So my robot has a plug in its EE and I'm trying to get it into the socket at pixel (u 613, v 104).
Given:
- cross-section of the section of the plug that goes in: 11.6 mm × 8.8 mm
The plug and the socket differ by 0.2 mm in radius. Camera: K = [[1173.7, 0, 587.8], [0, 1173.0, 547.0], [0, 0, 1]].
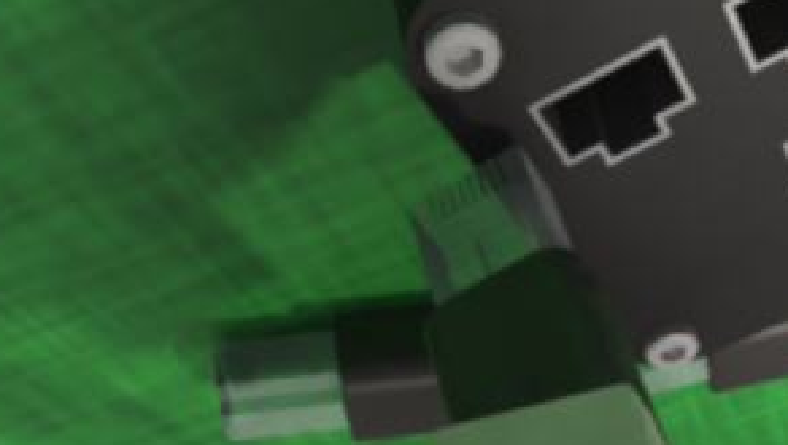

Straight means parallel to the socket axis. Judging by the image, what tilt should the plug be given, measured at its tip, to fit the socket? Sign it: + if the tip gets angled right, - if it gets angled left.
5°
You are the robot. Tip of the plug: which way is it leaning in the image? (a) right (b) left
b
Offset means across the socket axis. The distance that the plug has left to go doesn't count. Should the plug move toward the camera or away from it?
toward
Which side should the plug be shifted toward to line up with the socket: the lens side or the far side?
the lens side
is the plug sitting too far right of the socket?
no
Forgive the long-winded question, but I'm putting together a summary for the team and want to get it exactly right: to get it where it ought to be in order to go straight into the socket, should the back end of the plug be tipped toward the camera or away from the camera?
Away
